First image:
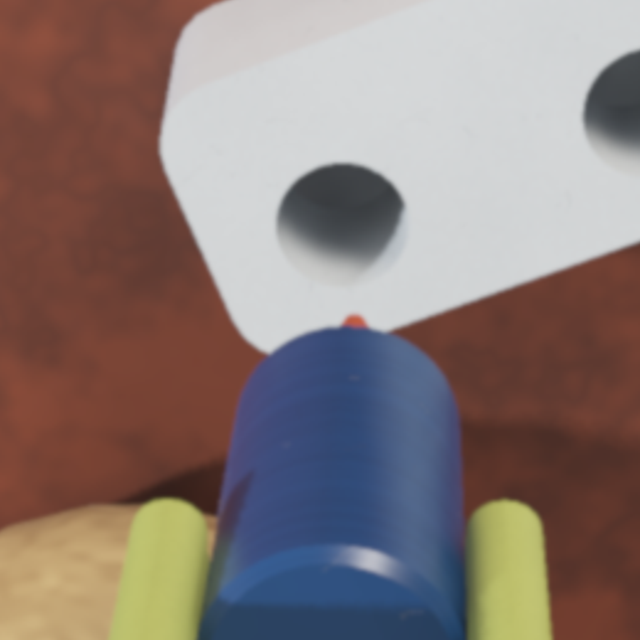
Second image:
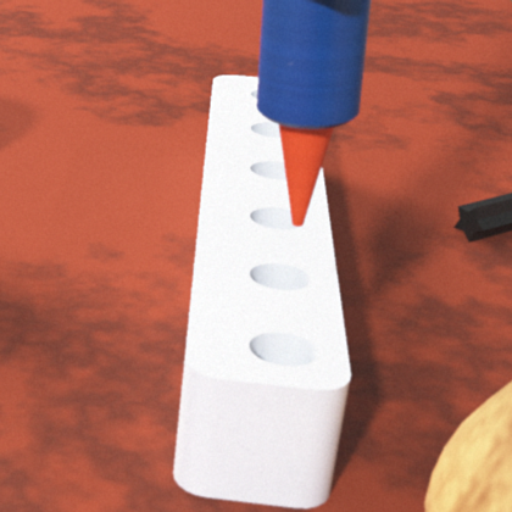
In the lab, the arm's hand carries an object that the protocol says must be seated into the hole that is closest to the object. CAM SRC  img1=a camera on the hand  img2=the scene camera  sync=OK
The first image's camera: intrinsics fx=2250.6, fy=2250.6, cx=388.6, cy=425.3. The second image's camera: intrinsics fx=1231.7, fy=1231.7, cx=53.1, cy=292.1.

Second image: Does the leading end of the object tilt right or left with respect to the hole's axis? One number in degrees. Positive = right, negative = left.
3
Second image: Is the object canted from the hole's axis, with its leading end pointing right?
Yes
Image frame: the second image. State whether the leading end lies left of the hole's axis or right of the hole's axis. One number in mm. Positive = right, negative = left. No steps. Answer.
-0.7
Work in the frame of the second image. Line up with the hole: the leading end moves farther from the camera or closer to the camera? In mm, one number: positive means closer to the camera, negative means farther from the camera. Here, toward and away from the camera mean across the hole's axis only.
1.1
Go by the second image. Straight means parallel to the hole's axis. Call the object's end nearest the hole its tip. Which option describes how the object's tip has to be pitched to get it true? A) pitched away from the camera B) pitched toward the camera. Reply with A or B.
B
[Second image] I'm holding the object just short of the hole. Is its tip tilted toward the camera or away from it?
Away from the camera.
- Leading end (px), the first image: (354, 324)
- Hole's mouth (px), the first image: (342, 225)
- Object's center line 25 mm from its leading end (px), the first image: (347, 429)
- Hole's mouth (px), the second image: (283, 348)
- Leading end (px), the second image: (297, 224)
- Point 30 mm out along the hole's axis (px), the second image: (301, 221)
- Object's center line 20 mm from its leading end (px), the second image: (305, 132)
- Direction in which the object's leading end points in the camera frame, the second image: [0.02, 0.88, 0.47]
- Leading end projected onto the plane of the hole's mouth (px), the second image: (280, 345)
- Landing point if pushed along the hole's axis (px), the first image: (350, 217)
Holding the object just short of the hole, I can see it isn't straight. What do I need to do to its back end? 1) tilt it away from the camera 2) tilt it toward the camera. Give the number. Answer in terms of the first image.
1
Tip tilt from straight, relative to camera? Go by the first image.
3° away from the camera.
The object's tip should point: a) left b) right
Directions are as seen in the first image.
a
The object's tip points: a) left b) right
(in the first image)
b
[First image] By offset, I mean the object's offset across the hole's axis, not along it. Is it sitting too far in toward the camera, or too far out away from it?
Too far in toward the camera
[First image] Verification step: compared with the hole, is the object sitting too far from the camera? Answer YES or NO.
NO
